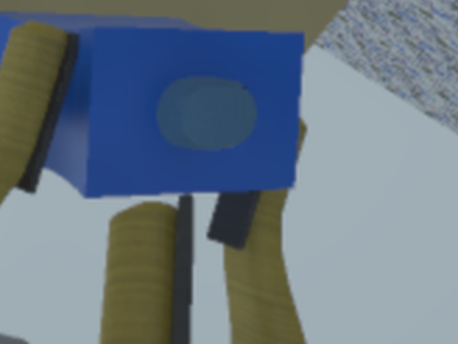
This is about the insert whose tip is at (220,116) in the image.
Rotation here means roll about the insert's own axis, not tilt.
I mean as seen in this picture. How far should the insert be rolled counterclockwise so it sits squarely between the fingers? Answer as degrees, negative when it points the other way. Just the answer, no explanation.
-16
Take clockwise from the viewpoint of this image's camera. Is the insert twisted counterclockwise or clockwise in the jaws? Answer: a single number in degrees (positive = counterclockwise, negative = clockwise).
16
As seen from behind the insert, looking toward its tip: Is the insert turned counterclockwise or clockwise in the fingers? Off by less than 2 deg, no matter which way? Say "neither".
clockwise
